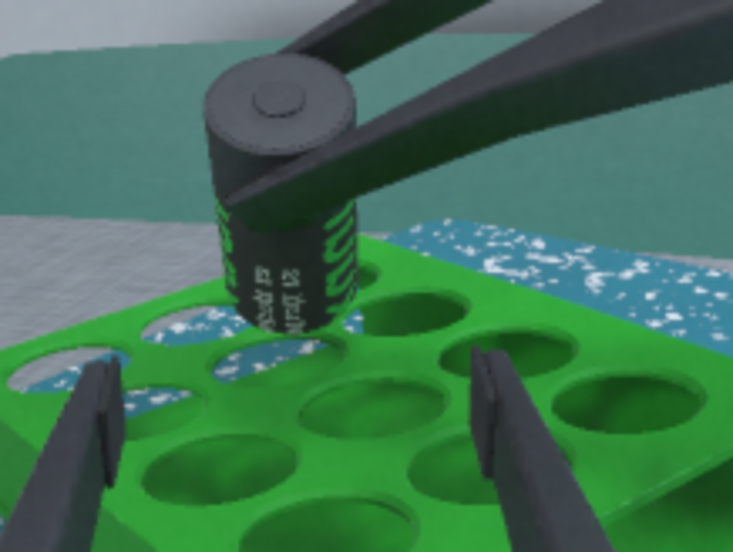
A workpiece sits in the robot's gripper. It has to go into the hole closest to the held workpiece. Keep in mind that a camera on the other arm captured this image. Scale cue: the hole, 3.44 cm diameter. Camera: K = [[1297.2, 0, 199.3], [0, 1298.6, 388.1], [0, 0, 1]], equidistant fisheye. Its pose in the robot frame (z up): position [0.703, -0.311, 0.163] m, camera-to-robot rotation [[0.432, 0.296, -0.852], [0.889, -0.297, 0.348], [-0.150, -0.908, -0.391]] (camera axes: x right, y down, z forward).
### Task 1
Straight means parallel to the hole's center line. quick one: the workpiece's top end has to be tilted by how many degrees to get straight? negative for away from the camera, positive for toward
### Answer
-31°
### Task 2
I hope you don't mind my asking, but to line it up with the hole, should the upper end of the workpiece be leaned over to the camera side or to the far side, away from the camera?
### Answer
Far side
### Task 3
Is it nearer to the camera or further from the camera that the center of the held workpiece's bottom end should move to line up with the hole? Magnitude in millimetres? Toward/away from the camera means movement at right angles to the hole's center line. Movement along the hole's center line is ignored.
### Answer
Can't tell exactly from this view: probably between 8.0 mm nearer and 2.0 mm further. A closer look or another angle would help.
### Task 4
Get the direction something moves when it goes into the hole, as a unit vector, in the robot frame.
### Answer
[0.00, 0.00, -1.00]
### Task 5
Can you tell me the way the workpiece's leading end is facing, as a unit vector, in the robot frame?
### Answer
[-0.47, 0.19, -0.86]
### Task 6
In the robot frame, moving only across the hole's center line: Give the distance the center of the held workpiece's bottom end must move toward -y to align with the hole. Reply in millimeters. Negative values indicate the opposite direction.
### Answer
5.2
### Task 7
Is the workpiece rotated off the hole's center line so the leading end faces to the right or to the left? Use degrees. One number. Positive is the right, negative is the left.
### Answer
-2
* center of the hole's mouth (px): [276, 356]
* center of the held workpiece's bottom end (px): [291, 283]
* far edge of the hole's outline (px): [274, 332]
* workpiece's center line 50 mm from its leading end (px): [281, 137]
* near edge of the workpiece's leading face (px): [297, 335]
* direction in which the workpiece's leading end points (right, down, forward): [0.10, 0.58, 0.81]
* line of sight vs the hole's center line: 68°
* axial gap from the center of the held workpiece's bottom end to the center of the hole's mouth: 19.3 mm
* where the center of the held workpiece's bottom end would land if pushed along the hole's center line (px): [301, 354]
